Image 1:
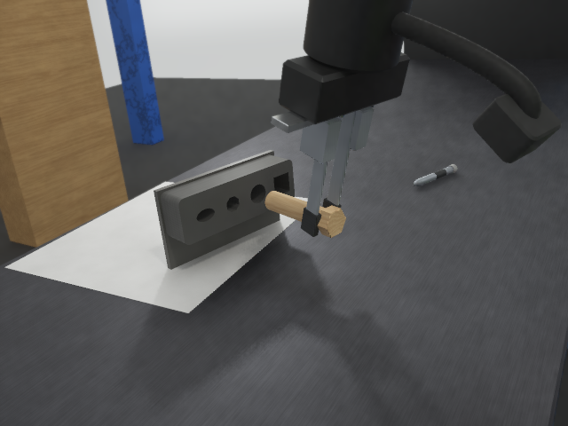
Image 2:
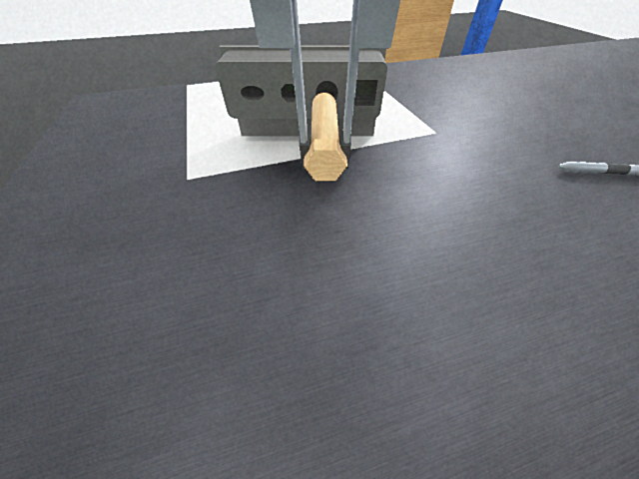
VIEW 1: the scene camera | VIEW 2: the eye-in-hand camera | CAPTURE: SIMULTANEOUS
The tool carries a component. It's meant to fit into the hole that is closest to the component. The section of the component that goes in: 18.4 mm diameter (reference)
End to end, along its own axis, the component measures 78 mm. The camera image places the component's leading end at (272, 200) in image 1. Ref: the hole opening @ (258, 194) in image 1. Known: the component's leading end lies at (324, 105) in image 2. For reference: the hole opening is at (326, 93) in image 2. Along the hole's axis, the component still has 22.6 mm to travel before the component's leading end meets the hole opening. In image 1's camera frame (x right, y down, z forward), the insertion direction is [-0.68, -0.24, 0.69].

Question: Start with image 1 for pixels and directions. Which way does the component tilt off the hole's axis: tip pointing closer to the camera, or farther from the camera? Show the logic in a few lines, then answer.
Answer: Tip at (272, 200)
50 mm back along its center line: (311, 214)
If it were straight, that would be at (311, 212)
The difference has a component of 1.2 px farther from the camera
At about 0.76 px/mm, that's 1.2 / 0.76 = 1.6 mm
Its rear end leans asin(1.6 / 50) = 2° that way, so its tip points closer to the camera
Answer: Closer
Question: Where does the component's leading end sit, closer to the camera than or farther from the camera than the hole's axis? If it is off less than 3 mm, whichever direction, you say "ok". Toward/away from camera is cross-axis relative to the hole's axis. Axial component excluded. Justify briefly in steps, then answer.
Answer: Image 1: tip at (272, 200), hole at (258, 194)
Image 2: tip at (324, 105), hole at (326, 93)
Let g be the gap along the axis, d the offset away from image 1's camera, and s the offset downward in image 1
s ≈ 1.6 mm
In image 1 it looks 14.2 mm out along the axis: 0.69 g + 0.73 d = 14.2
In image 2 it looks -2.3 mm across the axis (right is positive): 0.85 d - 0.53 s = -2.3
Solving: g = 22.4 mm, d = -1.7 mm
Answer: ok
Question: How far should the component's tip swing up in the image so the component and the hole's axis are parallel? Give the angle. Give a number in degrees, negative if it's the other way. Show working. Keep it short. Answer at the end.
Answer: Tip at (272, 200)
50 mm back along its center line: (311, 214)
If it were straight, that would be at (311, 212)
The difference has a component of 1.3 px down in the image
At about 1.16 px/mm, that's 1.3 / 1.16 = 1.1 mm
Its rear end leans asin(1.1 / 50) = 1° that way, so its tip points up in the image
Answer: -1
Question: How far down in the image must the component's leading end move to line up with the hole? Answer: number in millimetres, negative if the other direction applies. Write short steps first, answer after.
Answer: Tip at (272, 200), hole at (258, 194)
Gap along the axis ≈ 22.6 mm
Pushed straight in, it lands at (256, 195)
Its miss has a component of 1.7 px down in the image
Scale that way ≈ 1.05 px/mm
Offset = 1.7 / 1.05 = 1.6 mm
Answer: -1.6
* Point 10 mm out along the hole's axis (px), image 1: (265, 196)
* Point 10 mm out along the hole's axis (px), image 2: (326, 98)
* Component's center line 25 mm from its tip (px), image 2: (324, 121)
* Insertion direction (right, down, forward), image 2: [0.00, -0.76, 0.65]
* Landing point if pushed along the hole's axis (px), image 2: (324, 93)
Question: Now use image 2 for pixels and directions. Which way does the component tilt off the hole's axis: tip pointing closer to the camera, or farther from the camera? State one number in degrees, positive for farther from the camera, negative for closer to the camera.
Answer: -2
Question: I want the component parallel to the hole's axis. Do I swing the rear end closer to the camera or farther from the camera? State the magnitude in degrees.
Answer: 2° closer
